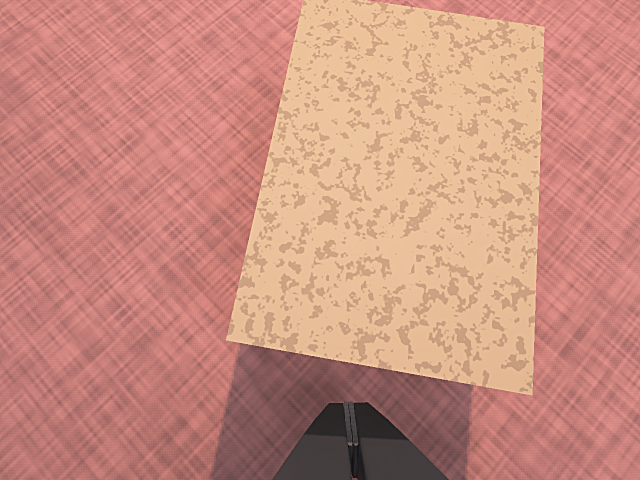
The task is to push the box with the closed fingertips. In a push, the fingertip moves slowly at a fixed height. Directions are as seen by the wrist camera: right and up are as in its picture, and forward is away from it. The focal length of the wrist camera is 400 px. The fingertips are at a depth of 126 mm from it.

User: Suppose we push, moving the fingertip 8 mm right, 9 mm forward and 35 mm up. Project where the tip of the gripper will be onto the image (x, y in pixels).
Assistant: [368, 302]

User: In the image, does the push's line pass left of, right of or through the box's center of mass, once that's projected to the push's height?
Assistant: Through it

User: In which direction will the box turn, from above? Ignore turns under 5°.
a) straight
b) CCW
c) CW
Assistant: a
